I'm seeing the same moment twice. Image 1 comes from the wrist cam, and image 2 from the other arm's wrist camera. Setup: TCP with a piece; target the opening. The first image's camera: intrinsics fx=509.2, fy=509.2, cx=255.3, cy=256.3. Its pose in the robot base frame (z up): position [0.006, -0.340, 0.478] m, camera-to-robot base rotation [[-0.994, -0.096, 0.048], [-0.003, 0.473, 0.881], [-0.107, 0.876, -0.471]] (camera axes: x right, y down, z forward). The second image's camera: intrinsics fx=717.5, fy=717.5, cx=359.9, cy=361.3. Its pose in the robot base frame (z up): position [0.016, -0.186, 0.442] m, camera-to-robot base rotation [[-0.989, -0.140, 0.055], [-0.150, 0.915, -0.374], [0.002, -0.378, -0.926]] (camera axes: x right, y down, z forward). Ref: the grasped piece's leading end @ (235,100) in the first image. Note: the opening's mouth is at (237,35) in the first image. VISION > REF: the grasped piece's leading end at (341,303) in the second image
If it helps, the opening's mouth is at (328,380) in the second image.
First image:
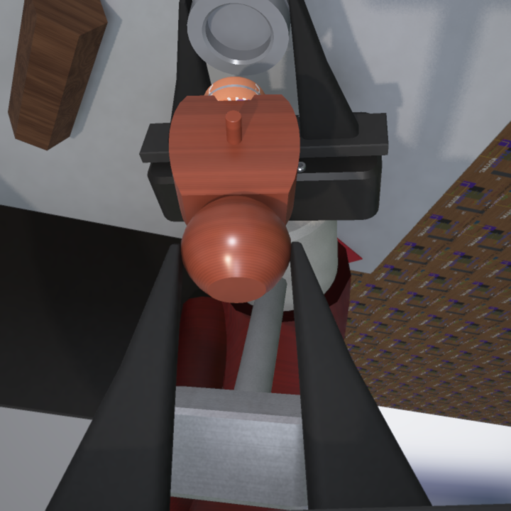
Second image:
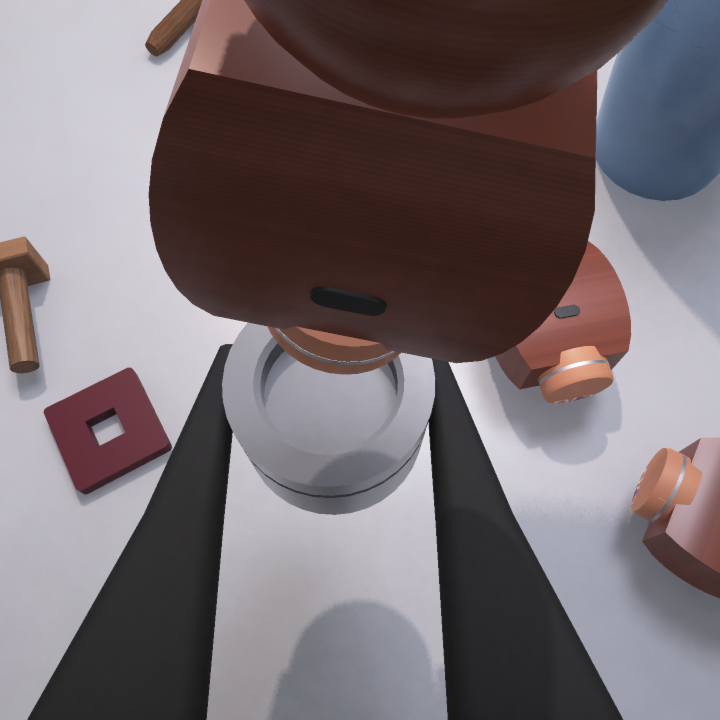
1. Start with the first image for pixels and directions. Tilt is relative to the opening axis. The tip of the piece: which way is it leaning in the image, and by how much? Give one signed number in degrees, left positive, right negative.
7°
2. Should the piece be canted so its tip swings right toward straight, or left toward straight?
Right
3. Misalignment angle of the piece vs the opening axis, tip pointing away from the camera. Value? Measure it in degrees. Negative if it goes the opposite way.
4
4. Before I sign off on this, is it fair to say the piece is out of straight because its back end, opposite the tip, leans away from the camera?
No
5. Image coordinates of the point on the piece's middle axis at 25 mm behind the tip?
(235,163)
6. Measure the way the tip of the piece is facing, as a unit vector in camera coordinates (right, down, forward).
[-0.03, -0.87, 0.50]
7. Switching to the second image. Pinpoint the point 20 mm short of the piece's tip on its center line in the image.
(364,209)
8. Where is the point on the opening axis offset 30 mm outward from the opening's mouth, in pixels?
(318,296)
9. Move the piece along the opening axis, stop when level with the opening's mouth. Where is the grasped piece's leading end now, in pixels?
(345,383)
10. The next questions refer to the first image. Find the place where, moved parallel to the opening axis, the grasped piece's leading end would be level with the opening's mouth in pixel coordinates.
(246,36)
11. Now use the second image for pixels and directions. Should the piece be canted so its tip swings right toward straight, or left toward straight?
Right
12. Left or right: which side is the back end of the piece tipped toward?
Right
